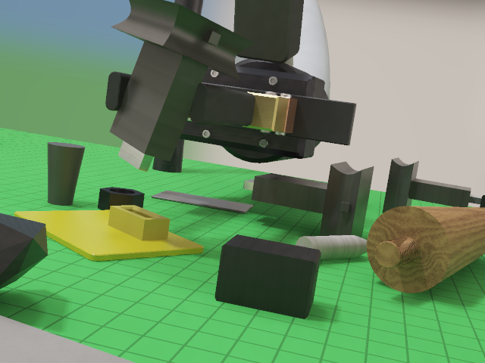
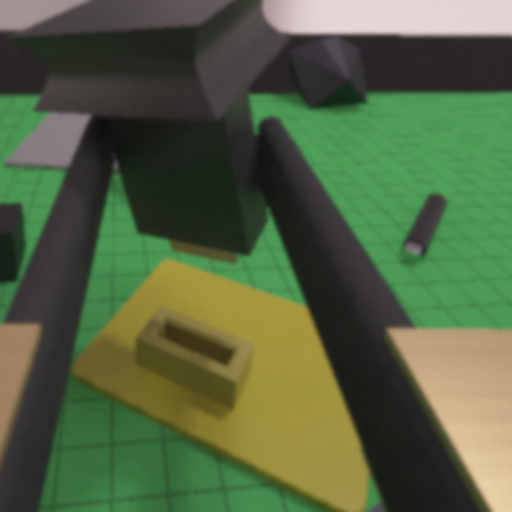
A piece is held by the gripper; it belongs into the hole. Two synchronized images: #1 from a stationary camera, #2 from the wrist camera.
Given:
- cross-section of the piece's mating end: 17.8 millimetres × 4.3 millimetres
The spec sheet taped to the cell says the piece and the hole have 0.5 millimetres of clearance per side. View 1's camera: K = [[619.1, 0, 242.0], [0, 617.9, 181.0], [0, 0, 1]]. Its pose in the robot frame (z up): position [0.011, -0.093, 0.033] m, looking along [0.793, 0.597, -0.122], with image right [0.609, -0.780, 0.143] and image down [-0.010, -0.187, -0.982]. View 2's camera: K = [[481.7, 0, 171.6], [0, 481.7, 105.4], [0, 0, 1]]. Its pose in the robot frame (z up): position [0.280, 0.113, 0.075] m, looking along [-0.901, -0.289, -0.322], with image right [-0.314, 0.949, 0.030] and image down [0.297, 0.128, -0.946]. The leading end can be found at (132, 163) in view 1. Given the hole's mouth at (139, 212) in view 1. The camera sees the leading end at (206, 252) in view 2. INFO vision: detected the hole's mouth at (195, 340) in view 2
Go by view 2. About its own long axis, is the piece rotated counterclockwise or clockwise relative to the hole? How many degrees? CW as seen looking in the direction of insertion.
clockwise, 2.3 deg
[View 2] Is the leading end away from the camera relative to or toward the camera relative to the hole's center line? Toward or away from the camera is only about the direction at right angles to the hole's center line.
away
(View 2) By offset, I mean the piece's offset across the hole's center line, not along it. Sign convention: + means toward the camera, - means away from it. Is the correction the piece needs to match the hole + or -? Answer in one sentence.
The correction is +.
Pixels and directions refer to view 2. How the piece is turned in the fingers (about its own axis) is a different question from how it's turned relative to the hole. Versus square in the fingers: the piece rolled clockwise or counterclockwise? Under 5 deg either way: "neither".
clockwise
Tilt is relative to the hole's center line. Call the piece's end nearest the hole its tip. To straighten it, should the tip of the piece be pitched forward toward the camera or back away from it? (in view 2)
The tip should be pitched forward toward the camera.
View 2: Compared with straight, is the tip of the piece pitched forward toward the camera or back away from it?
The tip is pitched back away from the camera.
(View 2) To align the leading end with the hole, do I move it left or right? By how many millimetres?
left, 1.6 mm
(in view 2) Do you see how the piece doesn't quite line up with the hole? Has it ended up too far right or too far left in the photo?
It's ended up too far right.
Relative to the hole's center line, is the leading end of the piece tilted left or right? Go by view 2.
right
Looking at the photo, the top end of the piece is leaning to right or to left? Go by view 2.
left
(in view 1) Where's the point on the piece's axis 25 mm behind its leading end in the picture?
(154, 106)
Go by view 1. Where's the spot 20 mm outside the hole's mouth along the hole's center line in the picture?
(145, 164)
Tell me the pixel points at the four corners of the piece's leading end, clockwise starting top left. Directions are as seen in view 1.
(118, 155), (126, 158), (146, 171), (138, 169)
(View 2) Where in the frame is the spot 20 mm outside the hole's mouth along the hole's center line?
(198, 271)
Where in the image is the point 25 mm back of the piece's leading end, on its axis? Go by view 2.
(187, 164)
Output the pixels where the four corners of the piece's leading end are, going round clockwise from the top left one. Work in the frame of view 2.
(180, 240), (242, 252), (235, 264), (173, 251)
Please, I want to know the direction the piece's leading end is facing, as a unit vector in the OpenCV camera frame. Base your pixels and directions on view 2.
[0.20, 0.90, 0.39]
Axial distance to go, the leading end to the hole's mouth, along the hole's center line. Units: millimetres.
20.4 mm
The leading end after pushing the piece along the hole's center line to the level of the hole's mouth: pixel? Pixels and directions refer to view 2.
(202, 319)
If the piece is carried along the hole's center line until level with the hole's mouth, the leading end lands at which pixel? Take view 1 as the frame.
(126, 213)
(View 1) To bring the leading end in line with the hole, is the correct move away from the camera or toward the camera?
away
